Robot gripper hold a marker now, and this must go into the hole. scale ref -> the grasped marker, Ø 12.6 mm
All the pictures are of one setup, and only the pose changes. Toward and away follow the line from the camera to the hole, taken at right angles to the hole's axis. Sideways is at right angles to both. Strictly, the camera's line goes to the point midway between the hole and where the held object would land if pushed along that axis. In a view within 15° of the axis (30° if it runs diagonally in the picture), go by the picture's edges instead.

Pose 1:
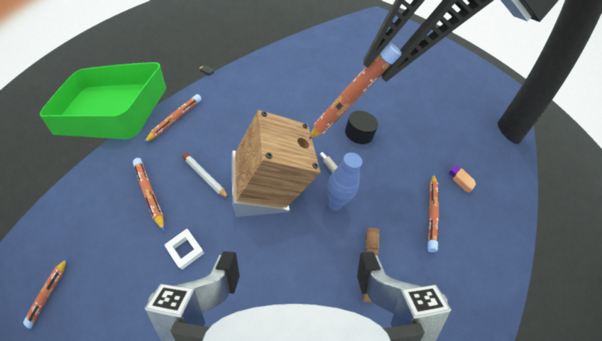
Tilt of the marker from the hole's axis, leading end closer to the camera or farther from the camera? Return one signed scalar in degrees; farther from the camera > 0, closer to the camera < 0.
6
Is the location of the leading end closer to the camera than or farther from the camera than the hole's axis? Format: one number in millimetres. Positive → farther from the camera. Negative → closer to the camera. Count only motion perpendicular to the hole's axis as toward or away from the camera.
-1.9
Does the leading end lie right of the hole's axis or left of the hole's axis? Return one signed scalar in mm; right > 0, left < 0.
2.1
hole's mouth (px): (303, 143)
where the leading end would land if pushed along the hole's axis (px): (304, 145)
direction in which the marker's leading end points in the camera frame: [-0.50, 0.48, 0.72]

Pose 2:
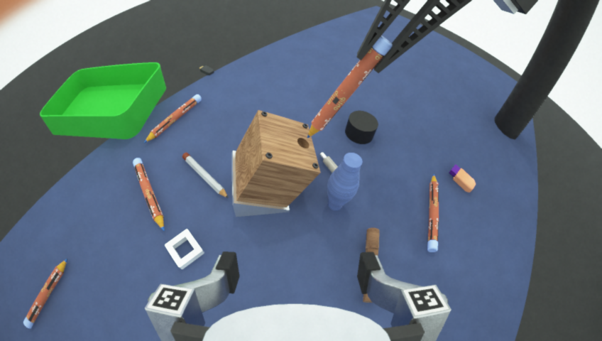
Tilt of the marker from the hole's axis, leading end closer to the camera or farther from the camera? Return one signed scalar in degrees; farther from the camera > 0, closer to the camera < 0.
0
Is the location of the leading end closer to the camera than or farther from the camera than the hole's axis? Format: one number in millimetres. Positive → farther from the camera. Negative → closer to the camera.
0.0
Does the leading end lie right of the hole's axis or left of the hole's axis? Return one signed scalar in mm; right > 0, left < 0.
0.0
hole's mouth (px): (303, 143)
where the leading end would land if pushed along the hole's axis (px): (303, 143)
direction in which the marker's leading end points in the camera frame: [-0.50, 0.57, 0.66]

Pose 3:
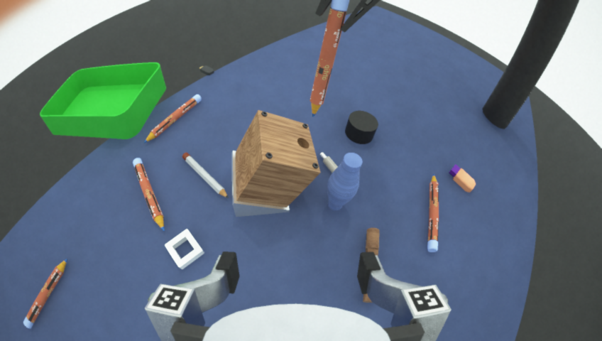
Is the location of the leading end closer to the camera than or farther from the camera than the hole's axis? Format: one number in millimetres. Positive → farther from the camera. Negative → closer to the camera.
12.9
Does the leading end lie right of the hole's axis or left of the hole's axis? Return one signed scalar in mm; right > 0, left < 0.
-8.2
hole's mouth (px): (303, 143)
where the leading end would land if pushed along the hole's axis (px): (301, 132)
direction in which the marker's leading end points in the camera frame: [-0.16, 0.67, 0.73]

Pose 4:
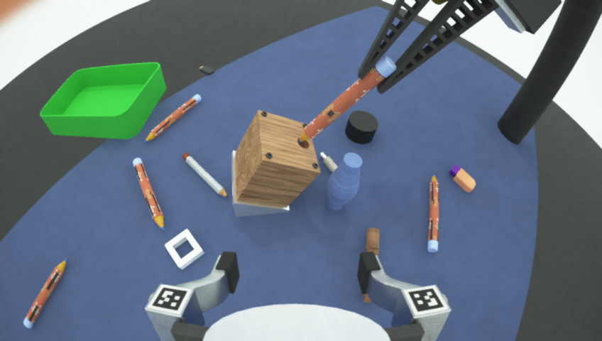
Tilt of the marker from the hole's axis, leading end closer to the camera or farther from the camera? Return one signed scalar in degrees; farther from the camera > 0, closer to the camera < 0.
4
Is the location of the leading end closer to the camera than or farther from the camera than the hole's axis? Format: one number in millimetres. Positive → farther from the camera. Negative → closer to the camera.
-4.1
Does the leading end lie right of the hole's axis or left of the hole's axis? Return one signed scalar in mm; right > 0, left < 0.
-4.1
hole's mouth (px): (303, 143)
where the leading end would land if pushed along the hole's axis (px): (298, 142)
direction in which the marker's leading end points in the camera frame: [-0.58, 0.44, 0.69]
